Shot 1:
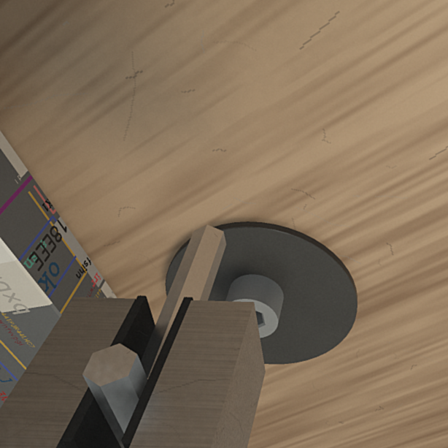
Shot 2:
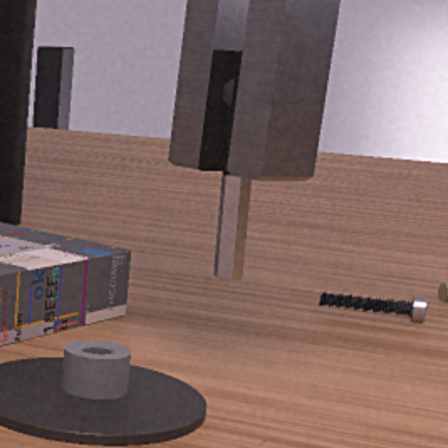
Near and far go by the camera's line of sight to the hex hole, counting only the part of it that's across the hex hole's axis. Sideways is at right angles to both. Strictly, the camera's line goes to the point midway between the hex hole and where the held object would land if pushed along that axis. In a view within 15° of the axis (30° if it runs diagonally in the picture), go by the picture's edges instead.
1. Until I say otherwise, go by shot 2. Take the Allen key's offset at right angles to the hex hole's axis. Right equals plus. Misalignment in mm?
32.2 mm
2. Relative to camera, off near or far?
Far
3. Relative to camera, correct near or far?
Near
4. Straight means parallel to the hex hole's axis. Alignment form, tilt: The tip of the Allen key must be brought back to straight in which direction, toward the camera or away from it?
The tip must be brought back 1.7° toward the camera.
